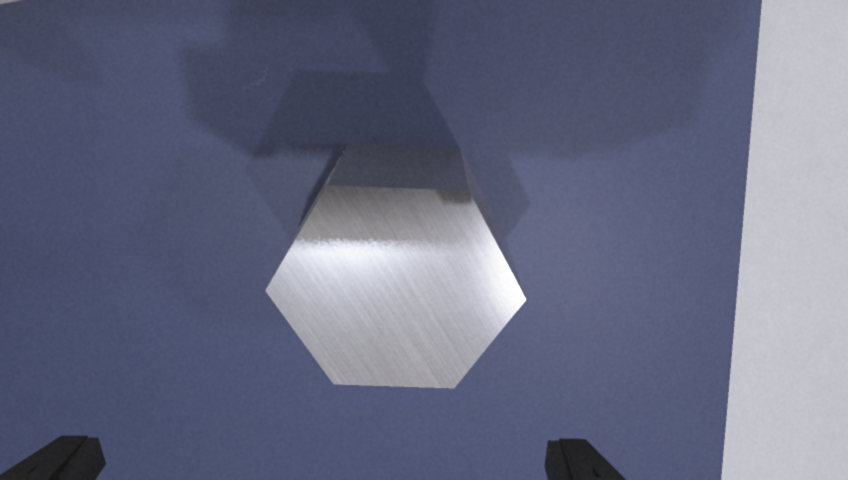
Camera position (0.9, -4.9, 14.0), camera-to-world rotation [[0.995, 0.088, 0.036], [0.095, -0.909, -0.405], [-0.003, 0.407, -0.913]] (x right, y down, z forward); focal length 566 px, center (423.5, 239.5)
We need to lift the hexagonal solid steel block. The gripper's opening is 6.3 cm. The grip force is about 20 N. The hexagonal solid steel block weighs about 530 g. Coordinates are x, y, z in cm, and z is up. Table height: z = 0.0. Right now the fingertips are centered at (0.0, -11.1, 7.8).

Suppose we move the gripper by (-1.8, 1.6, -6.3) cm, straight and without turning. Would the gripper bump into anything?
Yes.

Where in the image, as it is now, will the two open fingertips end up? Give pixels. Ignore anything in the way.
(156, 191) and (428, 192)

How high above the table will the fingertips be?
1.6 cm

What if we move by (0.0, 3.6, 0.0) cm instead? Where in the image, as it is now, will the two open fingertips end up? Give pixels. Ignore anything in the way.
(63, 218) and (600, 222)

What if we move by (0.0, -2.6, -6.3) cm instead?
(241, 344) and (481, 346)
